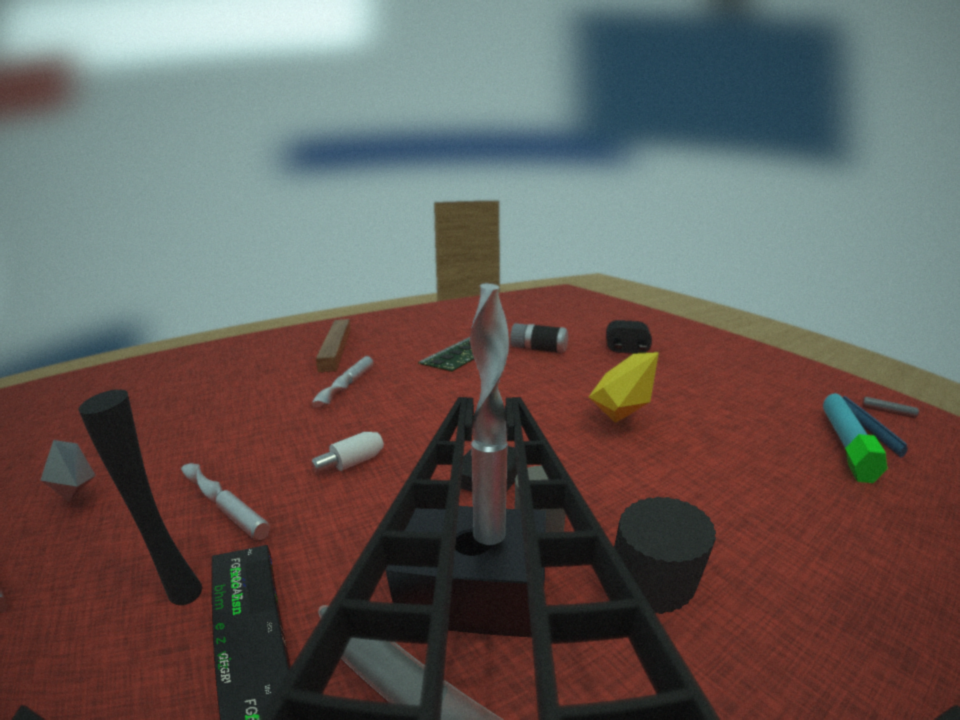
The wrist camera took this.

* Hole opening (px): (472, 541)
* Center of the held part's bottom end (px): (489, 536)
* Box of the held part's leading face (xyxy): [476, 529, 502, 544]
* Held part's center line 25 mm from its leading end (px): (489, 476)
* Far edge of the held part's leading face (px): (489, 529)
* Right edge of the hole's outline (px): (490, 541)
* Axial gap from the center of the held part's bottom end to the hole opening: 2.0 mm
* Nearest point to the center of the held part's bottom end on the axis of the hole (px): (472, 537)
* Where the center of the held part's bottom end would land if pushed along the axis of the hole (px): (489, 541)
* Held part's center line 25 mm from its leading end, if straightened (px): (488, 478)
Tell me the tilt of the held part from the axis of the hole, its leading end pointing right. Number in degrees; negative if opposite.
-1
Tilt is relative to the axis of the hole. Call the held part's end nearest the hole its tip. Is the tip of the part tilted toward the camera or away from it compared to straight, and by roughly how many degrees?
Toward the camera, 3°
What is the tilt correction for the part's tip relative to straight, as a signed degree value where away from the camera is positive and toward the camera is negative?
+3°
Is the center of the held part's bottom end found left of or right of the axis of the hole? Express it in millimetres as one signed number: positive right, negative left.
5.9
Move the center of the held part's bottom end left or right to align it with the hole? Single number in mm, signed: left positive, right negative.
5.9
